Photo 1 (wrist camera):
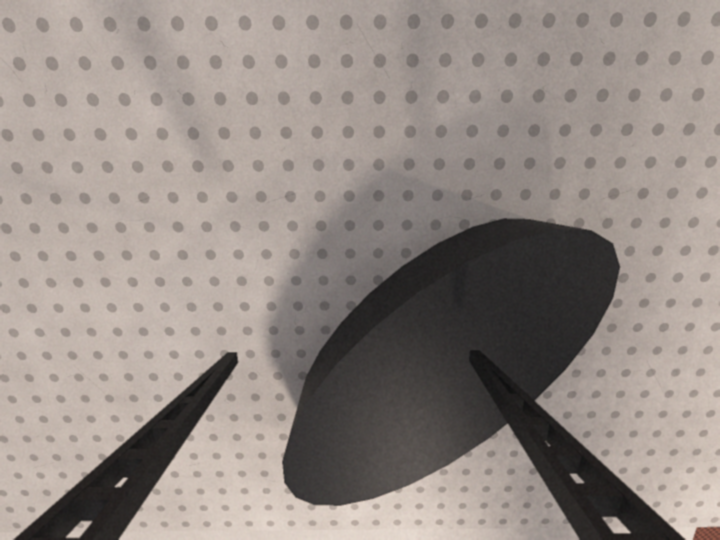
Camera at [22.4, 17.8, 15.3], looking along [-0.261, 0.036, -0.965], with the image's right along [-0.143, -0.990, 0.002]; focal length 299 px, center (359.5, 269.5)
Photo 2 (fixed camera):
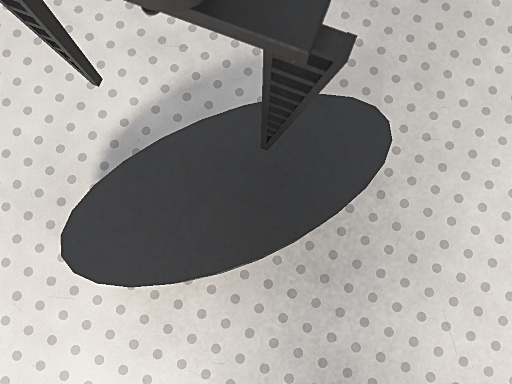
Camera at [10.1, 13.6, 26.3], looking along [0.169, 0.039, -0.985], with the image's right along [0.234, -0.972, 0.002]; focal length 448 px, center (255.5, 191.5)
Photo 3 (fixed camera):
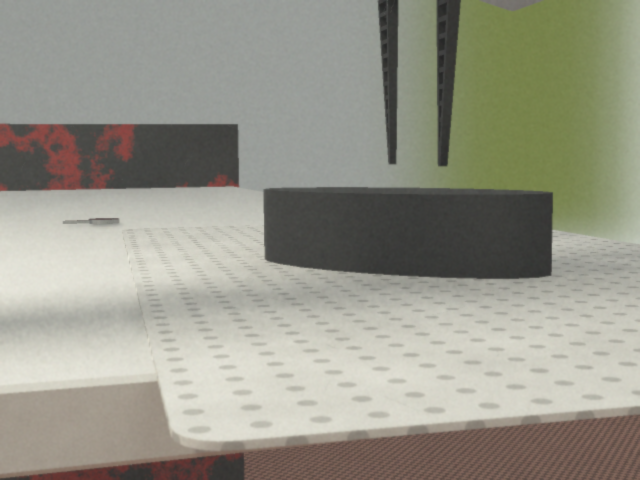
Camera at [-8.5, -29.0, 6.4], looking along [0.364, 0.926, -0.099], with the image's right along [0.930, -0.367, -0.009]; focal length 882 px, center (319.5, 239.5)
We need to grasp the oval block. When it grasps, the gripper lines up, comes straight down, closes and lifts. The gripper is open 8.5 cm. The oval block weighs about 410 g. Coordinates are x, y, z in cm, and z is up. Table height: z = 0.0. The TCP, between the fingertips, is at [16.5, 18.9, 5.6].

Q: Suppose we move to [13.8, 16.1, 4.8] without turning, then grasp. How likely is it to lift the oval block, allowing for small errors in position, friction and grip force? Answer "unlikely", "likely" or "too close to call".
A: unlikely
